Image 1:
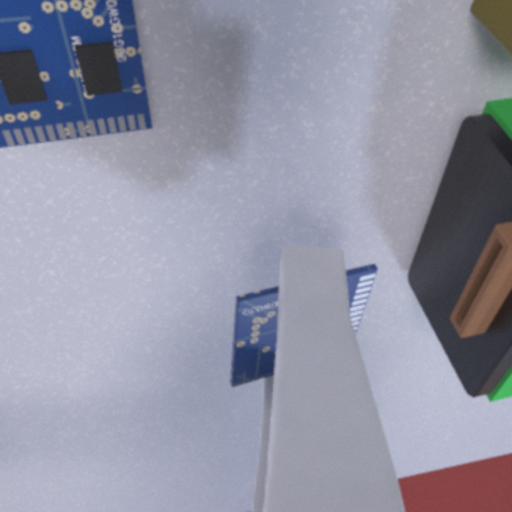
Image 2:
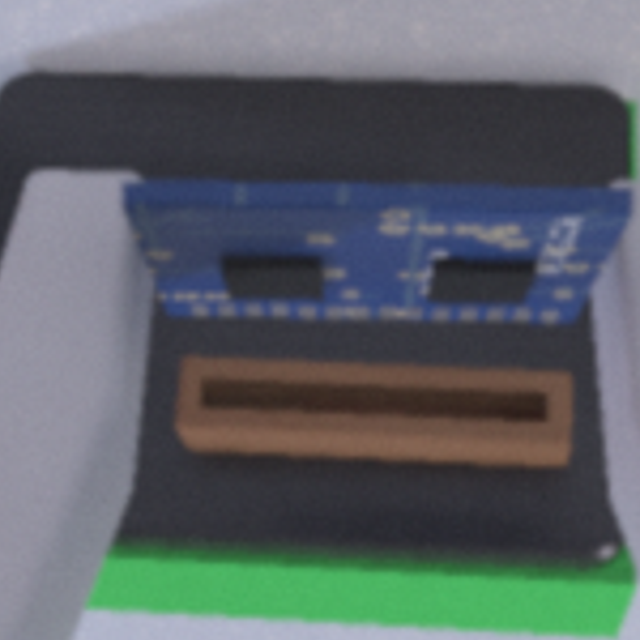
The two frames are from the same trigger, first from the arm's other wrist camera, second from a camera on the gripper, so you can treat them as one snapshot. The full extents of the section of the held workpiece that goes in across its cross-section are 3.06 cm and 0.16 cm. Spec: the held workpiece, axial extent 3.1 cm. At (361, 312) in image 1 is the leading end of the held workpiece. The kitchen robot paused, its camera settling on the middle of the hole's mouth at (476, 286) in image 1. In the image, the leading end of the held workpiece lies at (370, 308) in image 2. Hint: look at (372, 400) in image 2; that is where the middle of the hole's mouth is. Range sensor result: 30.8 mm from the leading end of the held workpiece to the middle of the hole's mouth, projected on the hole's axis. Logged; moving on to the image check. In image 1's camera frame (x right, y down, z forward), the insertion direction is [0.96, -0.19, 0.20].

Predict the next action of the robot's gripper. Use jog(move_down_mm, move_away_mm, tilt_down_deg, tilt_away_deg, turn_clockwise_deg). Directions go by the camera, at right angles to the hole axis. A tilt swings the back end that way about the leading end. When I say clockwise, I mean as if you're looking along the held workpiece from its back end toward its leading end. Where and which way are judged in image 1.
jog(-0.5, 2.3, -3, 7, 2)
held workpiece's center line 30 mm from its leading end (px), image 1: (237, 344)
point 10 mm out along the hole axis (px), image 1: (438, 294)
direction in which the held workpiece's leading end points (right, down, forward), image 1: [0.92, -0.22, 0.32]
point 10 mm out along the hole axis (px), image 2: (365, 367)
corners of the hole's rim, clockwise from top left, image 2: (201, 377), (548, 391), (547, 423), (198, 408)
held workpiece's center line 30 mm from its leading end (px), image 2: (376, 200)
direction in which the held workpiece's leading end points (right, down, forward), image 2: [0.02, 0.29, 0.96]
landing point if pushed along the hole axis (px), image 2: (390, 418)
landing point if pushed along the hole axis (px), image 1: (481, 287)
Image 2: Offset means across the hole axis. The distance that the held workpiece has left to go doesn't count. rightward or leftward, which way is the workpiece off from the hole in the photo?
rightward
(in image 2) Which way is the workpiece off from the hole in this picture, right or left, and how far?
Right, 1.3 mm
